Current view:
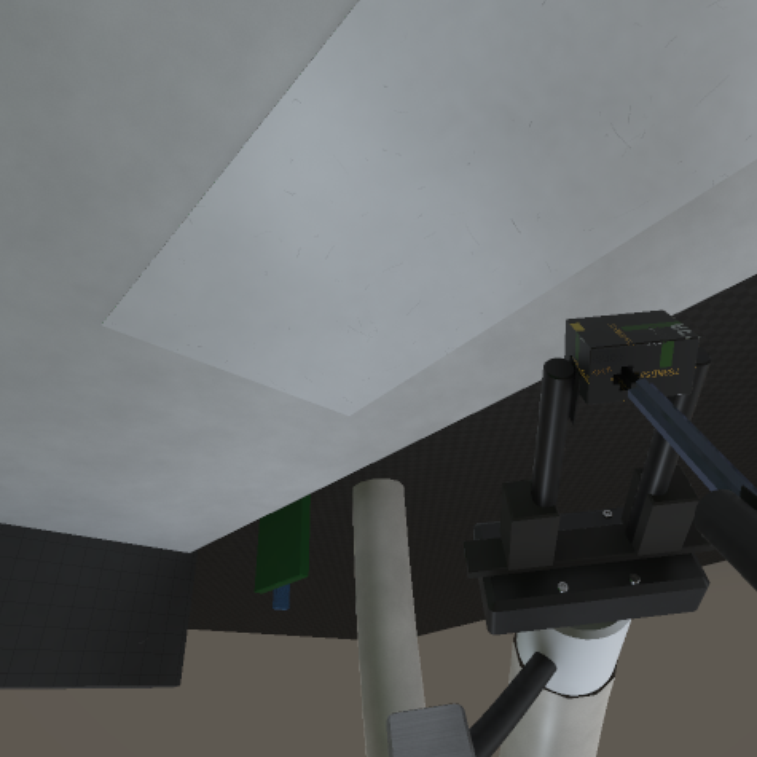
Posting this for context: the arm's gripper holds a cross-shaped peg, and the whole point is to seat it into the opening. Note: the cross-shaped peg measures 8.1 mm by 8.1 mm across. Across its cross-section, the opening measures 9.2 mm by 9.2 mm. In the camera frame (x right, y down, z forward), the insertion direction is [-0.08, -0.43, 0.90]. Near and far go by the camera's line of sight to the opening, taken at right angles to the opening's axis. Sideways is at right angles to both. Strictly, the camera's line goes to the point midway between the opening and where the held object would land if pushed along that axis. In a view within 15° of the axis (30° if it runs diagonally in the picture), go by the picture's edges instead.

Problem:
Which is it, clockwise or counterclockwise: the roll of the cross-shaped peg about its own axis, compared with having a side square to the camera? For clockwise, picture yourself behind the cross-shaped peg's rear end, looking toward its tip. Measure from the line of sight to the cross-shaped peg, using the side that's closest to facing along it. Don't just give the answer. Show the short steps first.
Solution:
Across its tip, its midline runs from [628, 393] to [652, 386]
Square to the camera, that would run from [630, 398] to [650, 381]
So it's rolled about 33° clockwise
Answer: Clockwise
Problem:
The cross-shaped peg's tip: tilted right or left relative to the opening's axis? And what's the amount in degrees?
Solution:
Left, 1°
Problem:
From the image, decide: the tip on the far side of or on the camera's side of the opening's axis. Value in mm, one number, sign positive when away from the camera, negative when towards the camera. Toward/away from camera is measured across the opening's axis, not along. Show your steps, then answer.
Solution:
Tip at [640, 390], opening at [626, 378]
Gap along the axis ≈ 11.3 mm
Pushed straight in, it lands at [626, 374]
Its miss has a component of 2.8 px towards the camera
Scale that way ≈ 2.48 px/mm
Offset = 2.8 / 2.48 = 1.1 mm
Answer: -1.1
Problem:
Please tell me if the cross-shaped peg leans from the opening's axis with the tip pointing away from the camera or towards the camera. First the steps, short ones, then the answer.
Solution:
If it were straight, the cross-shaped peg would be seen about 37° from end-on
It's seen about 43° from end-on
Its rear end leans 43 - 37 = 6° away from the camera, so its tip points towards the camera
Answer: Towards
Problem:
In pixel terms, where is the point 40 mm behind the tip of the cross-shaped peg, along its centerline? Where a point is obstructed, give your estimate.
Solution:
[714, 470]
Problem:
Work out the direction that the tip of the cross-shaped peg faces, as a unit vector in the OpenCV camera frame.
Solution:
[-0.16, -0.49, 0.85]
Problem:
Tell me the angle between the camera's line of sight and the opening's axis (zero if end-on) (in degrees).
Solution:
35°
